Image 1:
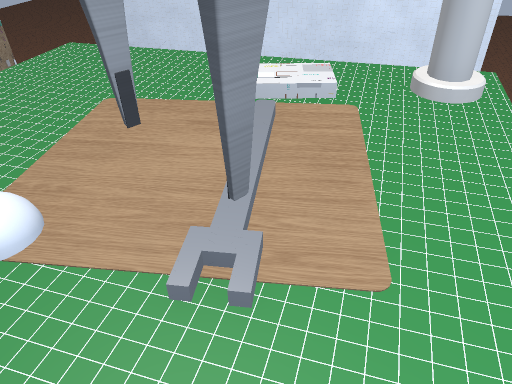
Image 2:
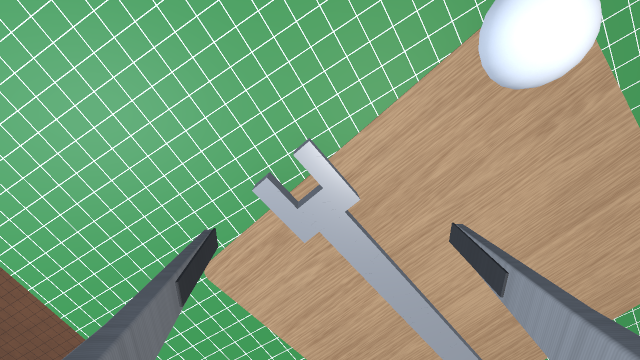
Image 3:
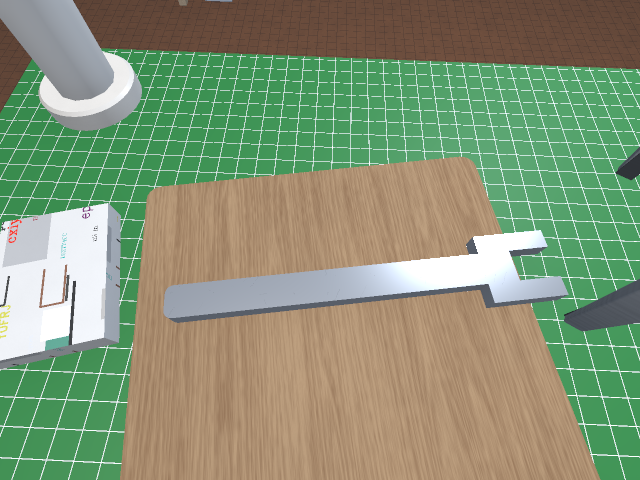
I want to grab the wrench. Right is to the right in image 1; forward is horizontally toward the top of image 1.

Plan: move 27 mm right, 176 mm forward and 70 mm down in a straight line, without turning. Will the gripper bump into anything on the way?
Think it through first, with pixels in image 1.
Path of the gripper's tip: [177, 155] to [240, 126]
Height above the table: 92 mm to 22 mm
Nothing is in the way.
Answer: No.
